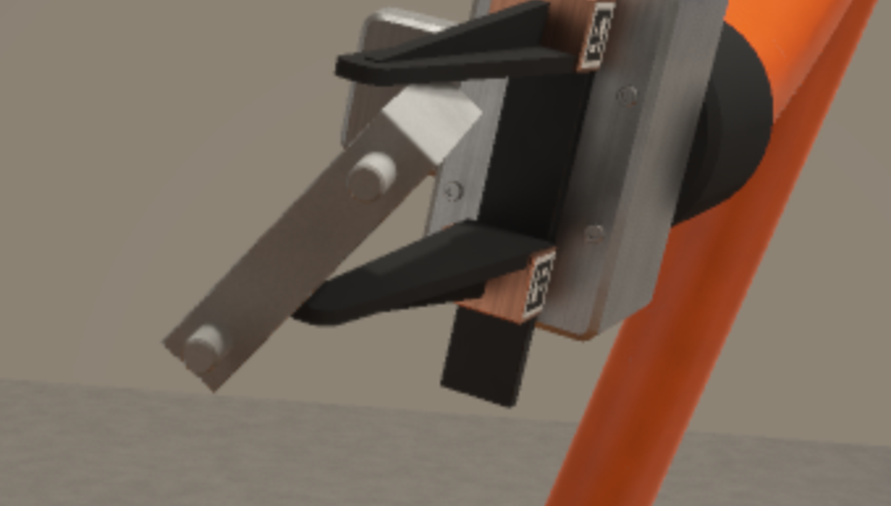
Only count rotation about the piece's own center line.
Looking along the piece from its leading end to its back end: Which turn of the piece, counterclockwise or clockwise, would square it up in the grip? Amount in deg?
32° counterclockwise
